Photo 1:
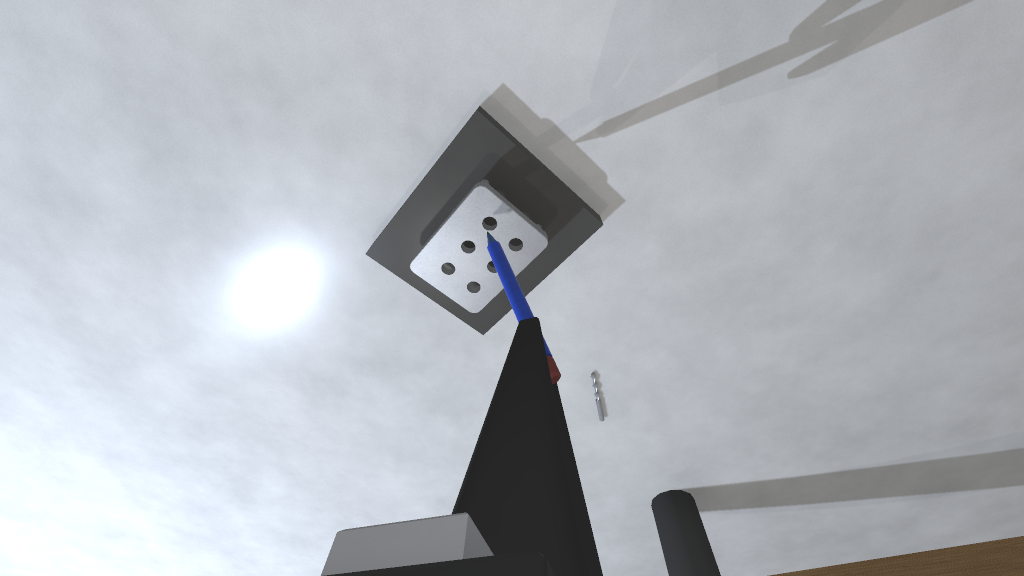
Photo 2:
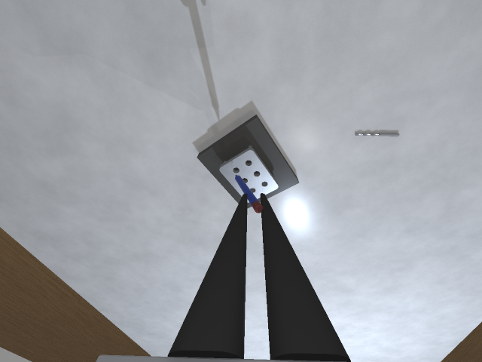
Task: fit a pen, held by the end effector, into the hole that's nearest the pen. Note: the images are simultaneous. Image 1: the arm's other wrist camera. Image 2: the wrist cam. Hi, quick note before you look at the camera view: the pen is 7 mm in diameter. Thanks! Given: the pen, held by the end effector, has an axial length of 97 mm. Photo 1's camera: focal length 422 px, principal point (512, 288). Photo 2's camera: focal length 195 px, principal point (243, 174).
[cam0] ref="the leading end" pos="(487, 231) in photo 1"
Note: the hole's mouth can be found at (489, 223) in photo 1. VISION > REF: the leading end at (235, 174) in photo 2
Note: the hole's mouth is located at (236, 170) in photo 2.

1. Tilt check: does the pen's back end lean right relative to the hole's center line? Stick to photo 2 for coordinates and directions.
Yes

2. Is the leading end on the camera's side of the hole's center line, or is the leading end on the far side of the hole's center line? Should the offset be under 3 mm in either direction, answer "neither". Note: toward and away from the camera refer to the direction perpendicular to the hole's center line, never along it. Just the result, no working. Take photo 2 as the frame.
neither

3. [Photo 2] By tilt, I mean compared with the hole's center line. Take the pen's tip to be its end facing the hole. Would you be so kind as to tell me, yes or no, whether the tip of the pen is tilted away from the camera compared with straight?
Yes
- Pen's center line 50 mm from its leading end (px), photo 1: (515, 295)
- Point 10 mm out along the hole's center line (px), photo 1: (488, 231)
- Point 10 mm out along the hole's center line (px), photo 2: (235, 174)
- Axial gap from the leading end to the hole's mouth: 10.2 mm
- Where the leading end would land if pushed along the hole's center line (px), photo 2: (236, 170)
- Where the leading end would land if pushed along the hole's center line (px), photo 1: (488, 224)
